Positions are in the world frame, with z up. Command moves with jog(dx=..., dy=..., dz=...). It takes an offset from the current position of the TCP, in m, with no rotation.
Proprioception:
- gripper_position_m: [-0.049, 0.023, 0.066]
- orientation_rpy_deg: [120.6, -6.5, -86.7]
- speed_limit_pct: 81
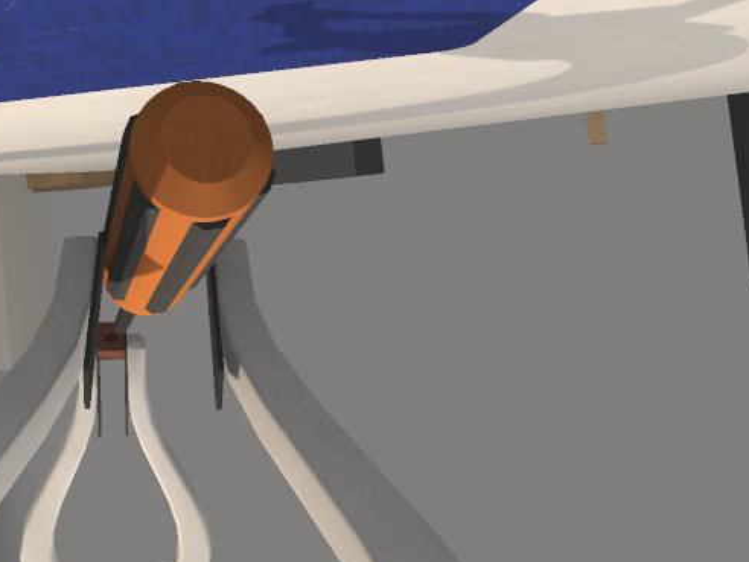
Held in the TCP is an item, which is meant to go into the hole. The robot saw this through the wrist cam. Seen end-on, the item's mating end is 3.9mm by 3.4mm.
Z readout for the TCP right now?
0.066 m
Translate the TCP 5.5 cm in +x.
jog(dx=0.055, dy=0.000, dz=0.000)
